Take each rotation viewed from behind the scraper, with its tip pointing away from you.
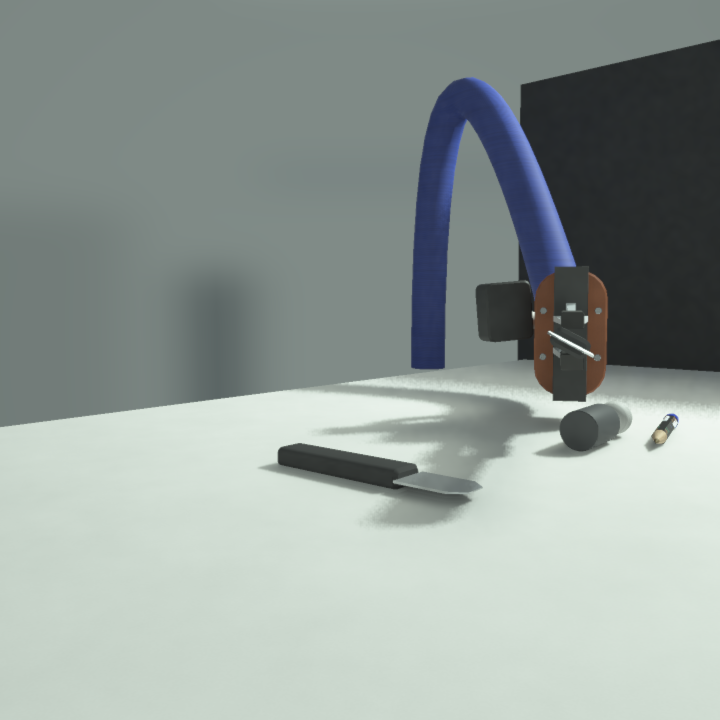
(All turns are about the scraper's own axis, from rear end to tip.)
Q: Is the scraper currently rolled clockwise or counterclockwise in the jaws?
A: counterclockwise

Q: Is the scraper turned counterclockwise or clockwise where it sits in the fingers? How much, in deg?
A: counterclockwise, 28°
